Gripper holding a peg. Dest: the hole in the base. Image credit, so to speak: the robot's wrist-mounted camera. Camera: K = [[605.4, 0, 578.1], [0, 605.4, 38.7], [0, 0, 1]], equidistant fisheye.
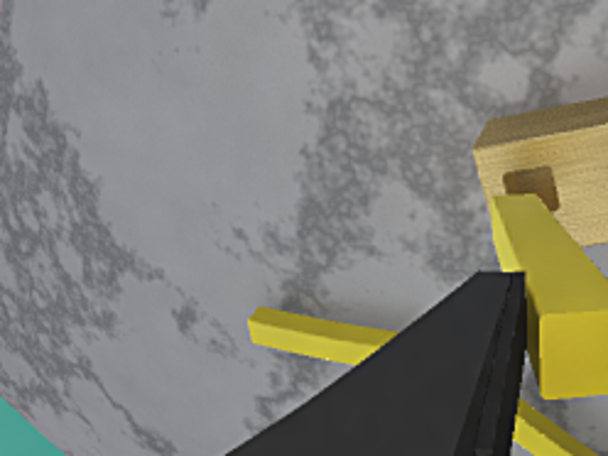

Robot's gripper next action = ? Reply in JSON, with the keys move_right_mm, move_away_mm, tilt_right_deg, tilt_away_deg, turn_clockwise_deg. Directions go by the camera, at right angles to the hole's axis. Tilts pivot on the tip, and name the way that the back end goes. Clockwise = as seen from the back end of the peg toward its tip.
{"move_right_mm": 2.6, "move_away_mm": -1.6, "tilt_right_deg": -9, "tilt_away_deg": 16, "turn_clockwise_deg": -13}
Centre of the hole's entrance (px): [532, 193]
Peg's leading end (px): [515, 216]
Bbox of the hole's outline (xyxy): [503, 166, 561, 218]
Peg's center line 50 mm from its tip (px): [551, 286]
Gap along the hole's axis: 11.9 mm
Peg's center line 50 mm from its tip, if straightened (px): [478, 353]
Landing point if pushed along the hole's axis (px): [520, 196]
